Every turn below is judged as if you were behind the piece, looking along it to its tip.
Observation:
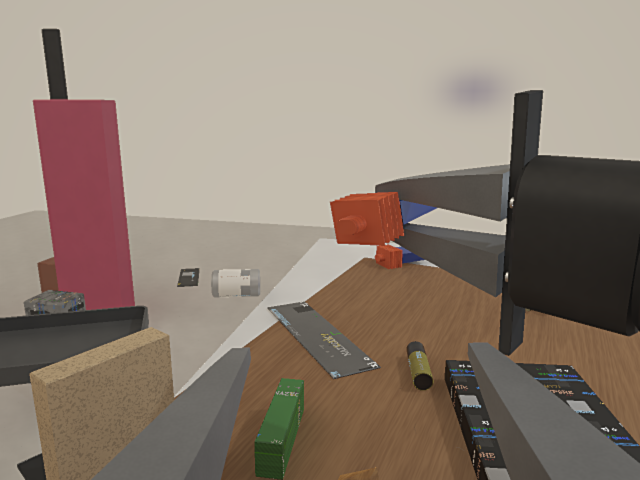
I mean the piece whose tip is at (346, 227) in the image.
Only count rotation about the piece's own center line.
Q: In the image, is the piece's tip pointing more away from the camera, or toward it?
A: Toward
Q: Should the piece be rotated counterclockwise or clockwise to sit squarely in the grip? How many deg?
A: 9° counterclockwise
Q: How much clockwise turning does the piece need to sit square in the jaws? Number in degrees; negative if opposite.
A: -9
